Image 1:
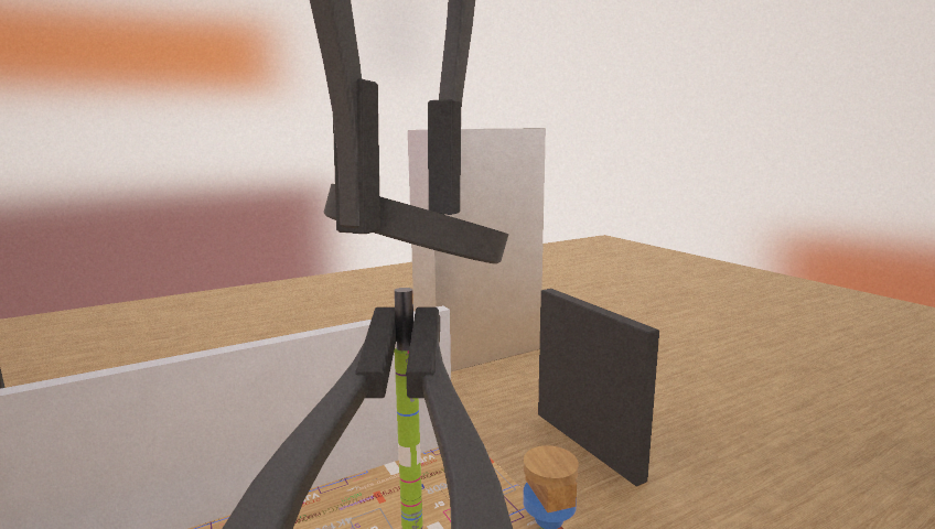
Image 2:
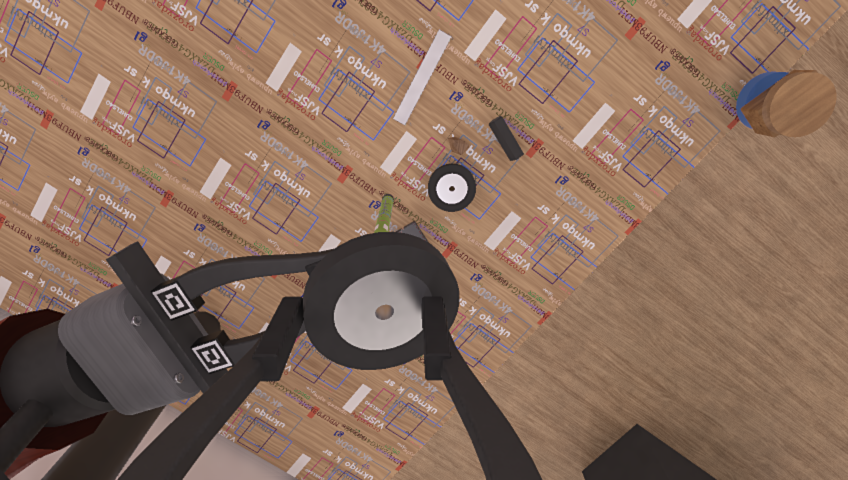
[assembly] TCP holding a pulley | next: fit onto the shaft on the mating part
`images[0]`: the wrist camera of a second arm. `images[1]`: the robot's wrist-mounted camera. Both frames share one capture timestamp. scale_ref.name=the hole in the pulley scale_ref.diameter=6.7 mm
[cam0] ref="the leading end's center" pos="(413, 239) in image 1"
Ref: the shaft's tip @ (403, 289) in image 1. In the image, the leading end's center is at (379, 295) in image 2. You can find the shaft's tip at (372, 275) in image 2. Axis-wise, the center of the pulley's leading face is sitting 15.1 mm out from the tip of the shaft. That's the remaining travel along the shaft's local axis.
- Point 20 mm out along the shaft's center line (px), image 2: (367, 297)
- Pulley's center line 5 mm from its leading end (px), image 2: (382, 304)
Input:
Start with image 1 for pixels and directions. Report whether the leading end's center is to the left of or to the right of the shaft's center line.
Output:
Right
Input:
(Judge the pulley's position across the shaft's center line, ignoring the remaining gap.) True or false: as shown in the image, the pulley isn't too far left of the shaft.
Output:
True
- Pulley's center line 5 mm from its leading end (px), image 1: (417, 223)
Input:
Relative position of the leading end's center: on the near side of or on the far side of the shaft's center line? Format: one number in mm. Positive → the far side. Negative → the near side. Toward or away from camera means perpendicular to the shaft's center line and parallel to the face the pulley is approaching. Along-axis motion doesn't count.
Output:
+2.4
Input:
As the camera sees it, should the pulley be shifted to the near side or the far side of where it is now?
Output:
the near side
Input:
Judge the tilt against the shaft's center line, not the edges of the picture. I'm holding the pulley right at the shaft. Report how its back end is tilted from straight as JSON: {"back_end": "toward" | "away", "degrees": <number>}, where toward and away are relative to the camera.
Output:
{"back_end": "away", "degrees": 6}
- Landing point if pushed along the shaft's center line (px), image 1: (414, 287)
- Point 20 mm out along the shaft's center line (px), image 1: (400, 224)
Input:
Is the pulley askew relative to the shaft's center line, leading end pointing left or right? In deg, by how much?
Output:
Left, 17°
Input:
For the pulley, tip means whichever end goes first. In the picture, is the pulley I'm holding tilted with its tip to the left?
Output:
Yes
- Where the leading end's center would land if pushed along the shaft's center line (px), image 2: (382, 279)
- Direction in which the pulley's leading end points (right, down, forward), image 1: [-0.27, 0.96, 0.06]
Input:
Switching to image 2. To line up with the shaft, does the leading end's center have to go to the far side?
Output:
No
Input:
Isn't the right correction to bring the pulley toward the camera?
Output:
Yes
